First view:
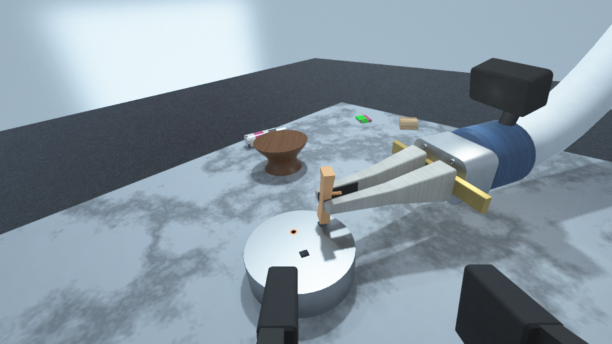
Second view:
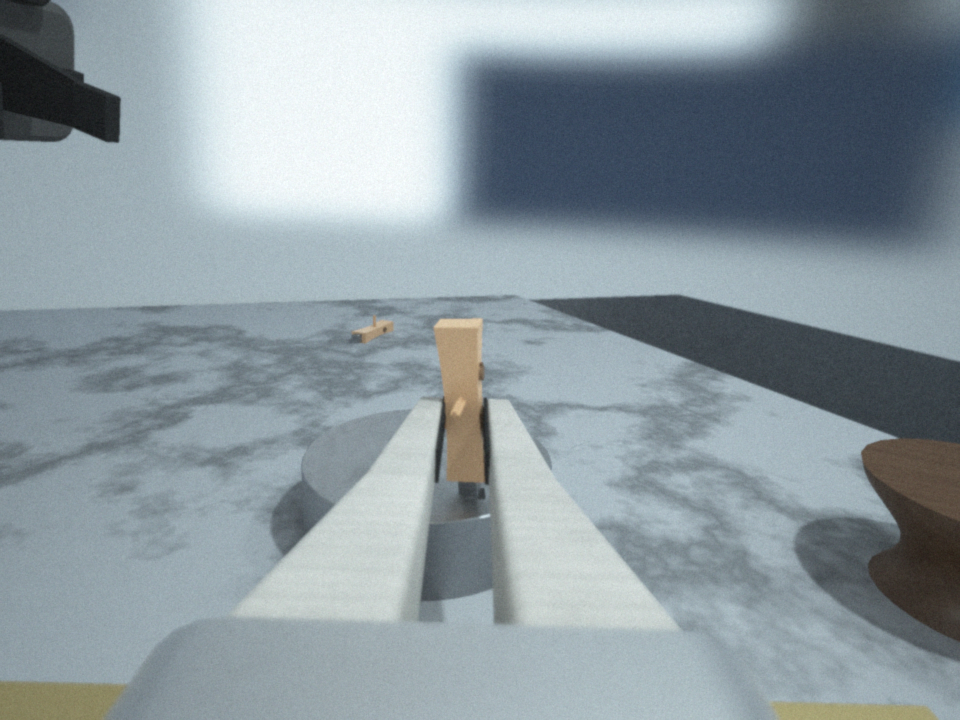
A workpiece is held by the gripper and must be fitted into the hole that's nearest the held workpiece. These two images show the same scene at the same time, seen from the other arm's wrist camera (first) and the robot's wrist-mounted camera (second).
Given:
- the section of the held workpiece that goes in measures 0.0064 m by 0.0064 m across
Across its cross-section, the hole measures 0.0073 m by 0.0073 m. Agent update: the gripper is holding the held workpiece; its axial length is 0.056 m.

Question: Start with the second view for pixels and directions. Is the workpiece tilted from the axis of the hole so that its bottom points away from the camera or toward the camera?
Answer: Away
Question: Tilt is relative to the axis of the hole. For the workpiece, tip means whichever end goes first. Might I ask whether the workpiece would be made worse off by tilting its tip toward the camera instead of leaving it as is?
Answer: No
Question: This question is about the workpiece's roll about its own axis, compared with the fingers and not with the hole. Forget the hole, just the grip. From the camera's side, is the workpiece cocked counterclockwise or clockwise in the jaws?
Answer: clockwise
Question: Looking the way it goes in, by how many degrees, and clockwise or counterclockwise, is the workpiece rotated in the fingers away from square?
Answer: It's rotated 10° clockwise away from square.
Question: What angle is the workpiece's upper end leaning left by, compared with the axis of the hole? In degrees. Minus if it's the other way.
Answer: 6
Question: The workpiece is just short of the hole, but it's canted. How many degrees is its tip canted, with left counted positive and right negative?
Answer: -6°
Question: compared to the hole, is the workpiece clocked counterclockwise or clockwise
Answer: clockwise
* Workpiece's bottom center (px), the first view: (322, 223)
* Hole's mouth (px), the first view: (322, 223)
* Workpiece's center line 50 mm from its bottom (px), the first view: (327, 177)
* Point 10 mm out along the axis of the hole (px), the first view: (321, 214)
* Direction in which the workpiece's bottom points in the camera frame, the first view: [-0.02, 0.82, 0.58]
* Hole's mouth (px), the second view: (474, 493)
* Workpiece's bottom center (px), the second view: (470, 490)
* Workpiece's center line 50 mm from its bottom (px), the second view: (460, 344)
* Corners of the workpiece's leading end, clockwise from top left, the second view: (462, 484), (481, 485), (478, 496), (458, 495)
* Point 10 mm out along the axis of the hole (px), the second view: (475, 465)
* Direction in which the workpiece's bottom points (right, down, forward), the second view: [0.05, 0.94, 0.34]
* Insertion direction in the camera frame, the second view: [-0.05, 0.96, 0.28]
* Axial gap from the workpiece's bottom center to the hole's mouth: 1.1 mm
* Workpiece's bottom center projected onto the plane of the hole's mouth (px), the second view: (469, 493)
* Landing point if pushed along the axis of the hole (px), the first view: (322, 224)
